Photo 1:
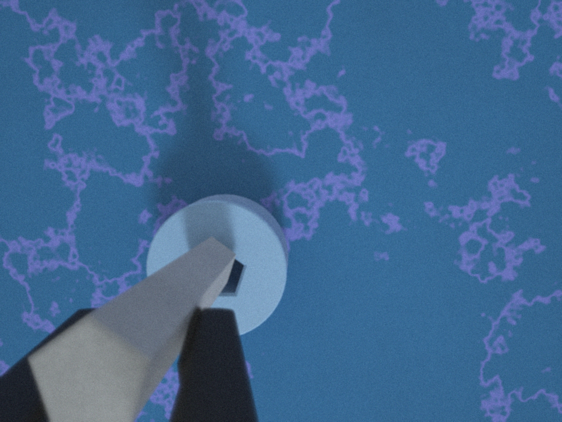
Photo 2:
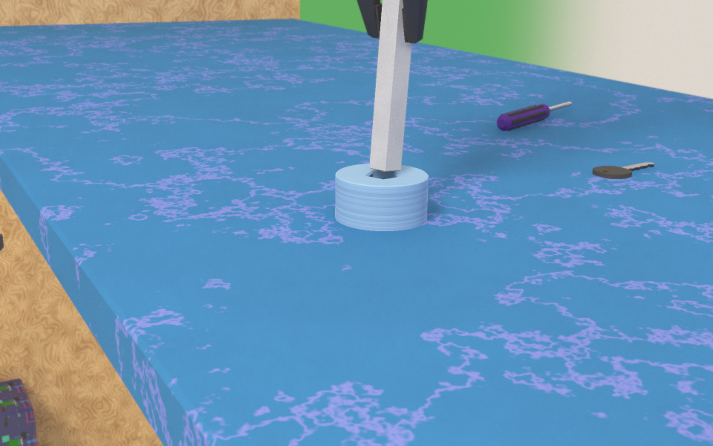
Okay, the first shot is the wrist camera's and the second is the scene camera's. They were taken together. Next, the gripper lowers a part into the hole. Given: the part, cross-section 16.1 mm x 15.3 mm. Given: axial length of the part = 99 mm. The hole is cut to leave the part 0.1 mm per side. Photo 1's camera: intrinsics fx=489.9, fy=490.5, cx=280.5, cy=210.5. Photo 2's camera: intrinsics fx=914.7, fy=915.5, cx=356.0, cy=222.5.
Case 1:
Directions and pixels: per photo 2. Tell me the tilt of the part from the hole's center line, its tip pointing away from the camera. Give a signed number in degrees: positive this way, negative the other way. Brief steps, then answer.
If it were straight, the part would be seen about 76° from end-on
It's seen about 79° from end-on
Its rear end leans 79 - 76 = 3° further from the camera, so its tip points nearer to the camera
Final answer: -3

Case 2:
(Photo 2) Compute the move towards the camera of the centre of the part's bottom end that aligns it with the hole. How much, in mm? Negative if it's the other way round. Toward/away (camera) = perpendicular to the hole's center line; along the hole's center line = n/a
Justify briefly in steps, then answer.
Photo 2: tip at (384, 168), hole at (383, 174)
Photo 1: tip at (212, 261), hole at (219, 273)
Let g be the gap along the axis, d the offset away from photo 2's camera, and s the offset to the right in photo 2
s ≈ 0.8 mm
In photo 2 it looks 2.9 mm out along the axis: 0.97 g + 0.24 d = 2.9
In photo 1 it looks -4.1 mm across the axis (right is positive): -0.93 d + 0.38 s = -4.1
Solving: g = 1.8 mm, d = 4.7 mm
Final answer: 4.7

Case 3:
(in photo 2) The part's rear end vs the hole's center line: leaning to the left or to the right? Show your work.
Tip at (384, 168)
50 mm back along its center line: (393, 70)
If it were straight, that would be at (387, 71)
The difference has a component of 5.5 px to the right
At about 2.01 px/mm, that's 5.5 / 2.01 = 2.7 mm
Its rear end leans asin(2.7 / 50) = 3° that way, so its tip points to the left
Final answer: right

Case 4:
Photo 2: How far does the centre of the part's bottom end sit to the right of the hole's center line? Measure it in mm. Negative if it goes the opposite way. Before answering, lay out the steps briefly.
Tip at (384, 168), hole at (383, 174)
Gap along the axis ≈ 1.8 mm
Pushed straight in, it lands at (384, 172)
Its miss has a component of 1.6 px to the right
Scale that way ≈ 1.96 px/mm
Offset = 1.6 / 1.96 = 0.8 mm
Final answer: 0.8
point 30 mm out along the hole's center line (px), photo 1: (201, 300)
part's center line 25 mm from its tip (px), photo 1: (197, 275)
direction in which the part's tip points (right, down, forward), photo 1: [0.02, -0.05, 1.00]
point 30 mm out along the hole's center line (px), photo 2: (384, 116)
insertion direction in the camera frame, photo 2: [-0.02, 0.96, 0.29]
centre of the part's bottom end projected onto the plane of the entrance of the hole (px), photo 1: (213, 260)
